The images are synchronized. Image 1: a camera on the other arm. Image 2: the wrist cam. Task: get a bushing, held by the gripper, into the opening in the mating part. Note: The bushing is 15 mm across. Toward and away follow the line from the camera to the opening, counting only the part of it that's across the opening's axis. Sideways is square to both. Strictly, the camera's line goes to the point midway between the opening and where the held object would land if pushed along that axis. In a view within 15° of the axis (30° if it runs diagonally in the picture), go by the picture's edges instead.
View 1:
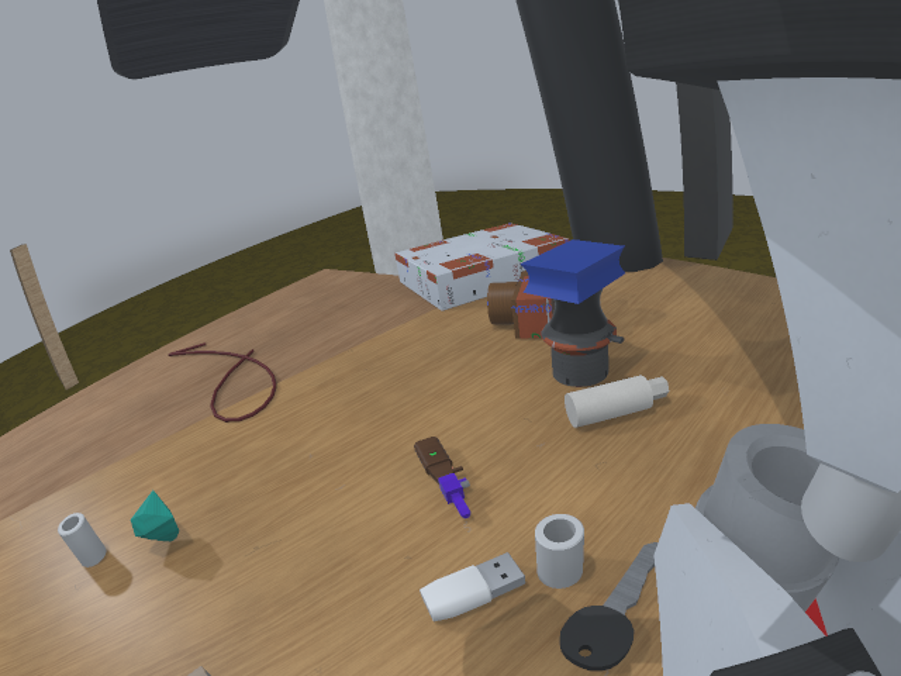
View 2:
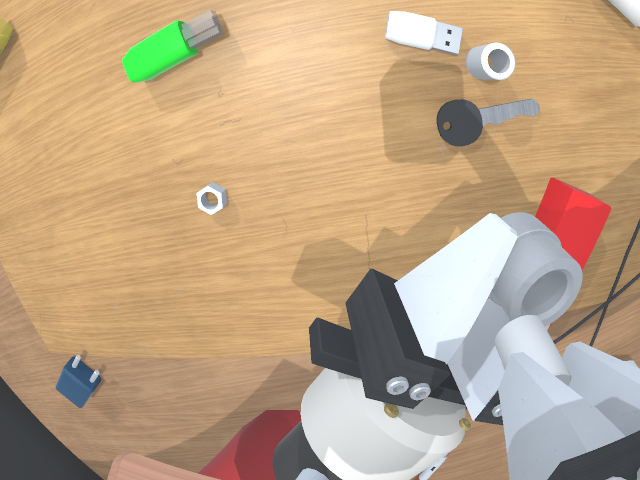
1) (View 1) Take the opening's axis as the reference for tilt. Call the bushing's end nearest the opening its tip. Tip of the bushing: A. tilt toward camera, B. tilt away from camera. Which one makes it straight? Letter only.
A
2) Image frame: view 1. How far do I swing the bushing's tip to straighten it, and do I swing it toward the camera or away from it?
4°, toward the camera
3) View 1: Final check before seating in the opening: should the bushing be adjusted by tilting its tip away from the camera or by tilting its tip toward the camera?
It should be adjusted by tilting its tip 4° toward the camera.
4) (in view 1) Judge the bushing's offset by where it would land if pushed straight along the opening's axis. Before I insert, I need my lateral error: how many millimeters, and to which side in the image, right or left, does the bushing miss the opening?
10 mm, right
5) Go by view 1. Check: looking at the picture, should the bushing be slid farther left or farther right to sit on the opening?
Farther left
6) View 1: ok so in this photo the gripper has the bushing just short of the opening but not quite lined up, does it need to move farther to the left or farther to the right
farther to the left
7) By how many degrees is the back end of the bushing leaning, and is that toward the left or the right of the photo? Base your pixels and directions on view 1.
3°, toward the right.
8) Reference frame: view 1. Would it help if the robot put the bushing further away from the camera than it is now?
Yes
